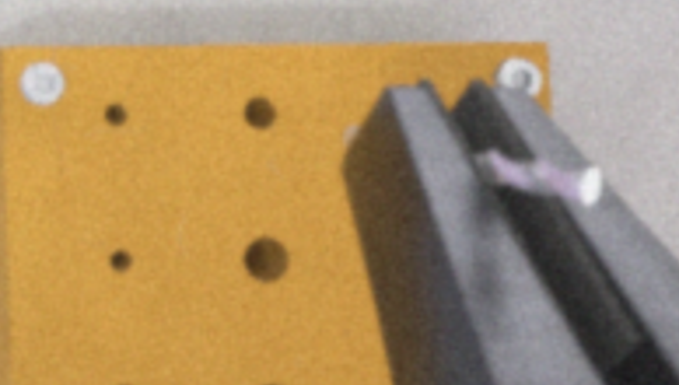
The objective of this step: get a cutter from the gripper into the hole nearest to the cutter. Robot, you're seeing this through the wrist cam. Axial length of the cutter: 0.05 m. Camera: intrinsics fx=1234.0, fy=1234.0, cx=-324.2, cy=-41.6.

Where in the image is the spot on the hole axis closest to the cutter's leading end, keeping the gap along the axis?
(350, 124)

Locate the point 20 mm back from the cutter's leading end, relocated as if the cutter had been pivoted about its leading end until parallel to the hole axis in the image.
(452, 152)

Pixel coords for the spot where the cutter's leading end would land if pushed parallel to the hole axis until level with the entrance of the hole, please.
(264, 125)

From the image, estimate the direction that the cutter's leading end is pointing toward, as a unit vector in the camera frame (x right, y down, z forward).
[0.13, 0.06, 0.99]

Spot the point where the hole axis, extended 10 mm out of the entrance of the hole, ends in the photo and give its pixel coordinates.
(294, 117)

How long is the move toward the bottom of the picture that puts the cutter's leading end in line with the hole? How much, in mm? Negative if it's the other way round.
-1.7

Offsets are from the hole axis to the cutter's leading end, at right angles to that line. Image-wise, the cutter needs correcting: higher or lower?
Higher

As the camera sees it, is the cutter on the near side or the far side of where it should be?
the far side

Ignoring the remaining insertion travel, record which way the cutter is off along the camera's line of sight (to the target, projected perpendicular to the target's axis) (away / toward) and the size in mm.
Away, 0.8 mm

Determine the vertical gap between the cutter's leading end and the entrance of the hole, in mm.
24.6

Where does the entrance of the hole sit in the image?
(260, 113)

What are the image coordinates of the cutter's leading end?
(355, 138)

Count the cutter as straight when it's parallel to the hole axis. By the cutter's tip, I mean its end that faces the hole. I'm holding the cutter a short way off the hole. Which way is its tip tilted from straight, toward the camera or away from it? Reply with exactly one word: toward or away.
away

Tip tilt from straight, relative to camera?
7.1° away from the camera.

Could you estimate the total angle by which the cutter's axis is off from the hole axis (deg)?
7.2
